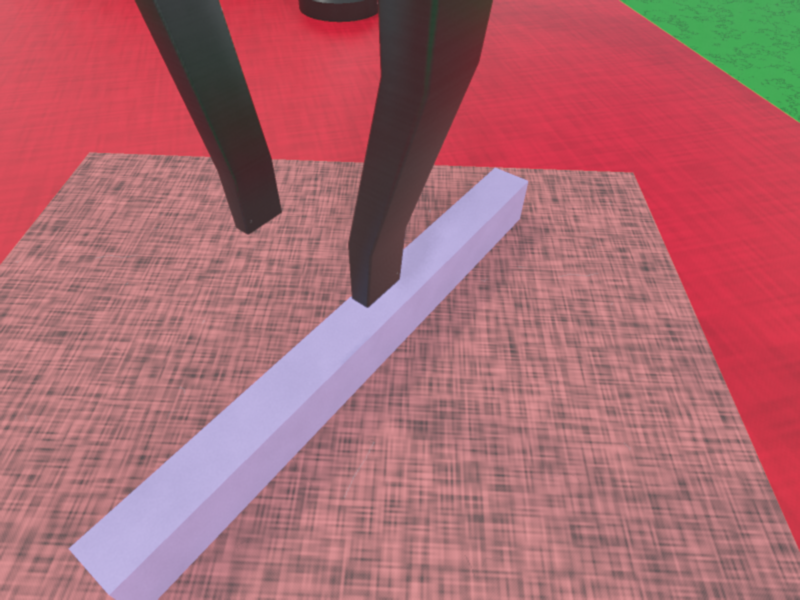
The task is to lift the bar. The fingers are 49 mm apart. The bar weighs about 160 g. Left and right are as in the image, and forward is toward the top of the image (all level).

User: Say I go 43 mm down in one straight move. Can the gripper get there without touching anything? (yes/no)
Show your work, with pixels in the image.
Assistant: Path of the gripper's tip: [314, 251] to [325, 330]
Height above the table: 85 mm to 42 mm
Nothing is in the way.
Answer: yes
